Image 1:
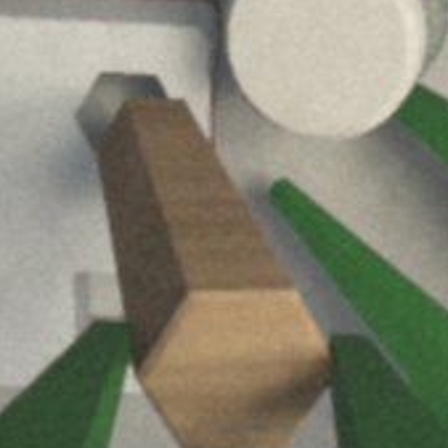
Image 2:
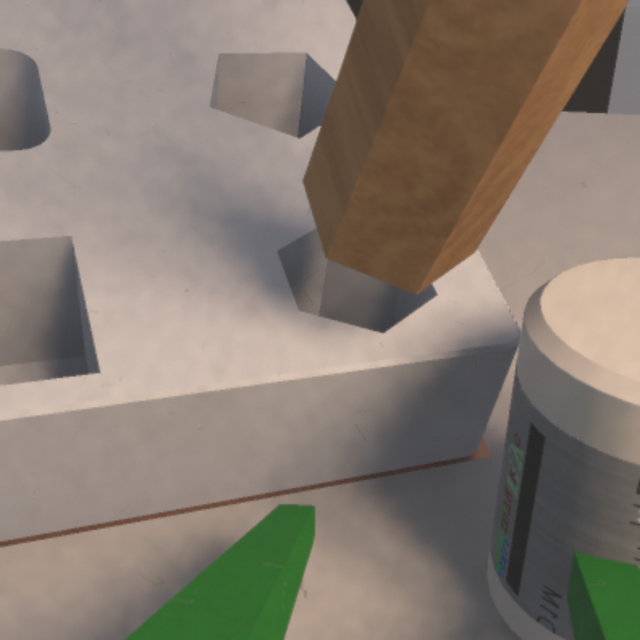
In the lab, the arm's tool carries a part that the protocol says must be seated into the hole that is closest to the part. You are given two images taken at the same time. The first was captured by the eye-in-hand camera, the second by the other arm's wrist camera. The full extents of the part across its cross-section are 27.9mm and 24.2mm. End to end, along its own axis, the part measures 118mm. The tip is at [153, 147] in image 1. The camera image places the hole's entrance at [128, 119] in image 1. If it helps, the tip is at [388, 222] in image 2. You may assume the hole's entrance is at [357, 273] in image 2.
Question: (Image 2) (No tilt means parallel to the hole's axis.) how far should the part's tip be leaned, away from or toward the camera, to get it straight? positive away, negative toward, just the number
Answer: -8°
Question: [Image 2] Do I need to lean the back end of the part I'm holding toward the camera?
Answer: No.
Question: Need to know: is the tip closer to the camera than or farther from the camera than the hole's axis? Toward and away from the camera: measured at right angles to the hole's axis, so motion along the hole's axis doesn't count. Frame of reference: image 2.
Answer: closer
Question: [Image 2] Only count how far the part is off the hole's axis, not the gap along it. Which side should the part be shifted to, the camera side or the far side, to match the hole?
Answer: The far side, 7.7 mm.
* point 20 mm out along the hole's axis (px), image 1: [118, 145]
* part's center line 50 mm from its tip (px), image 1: [178, 214]
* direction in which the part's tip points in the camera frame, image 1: [-0.17, -0.35, 0.92]
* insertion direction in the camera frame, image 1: [0.03, -0.42, 0.91]
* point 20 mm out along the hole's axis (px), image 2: [375, 178]
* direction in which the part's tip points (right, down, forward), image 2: [-0.34, 0.45, 0.83]
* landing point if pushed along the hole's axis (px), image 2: [369, 308]
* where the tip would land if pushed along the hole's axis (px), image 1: [160, 123]
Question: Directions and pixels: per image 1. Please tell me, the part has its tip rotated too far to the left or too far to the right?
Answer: Too far to the left.
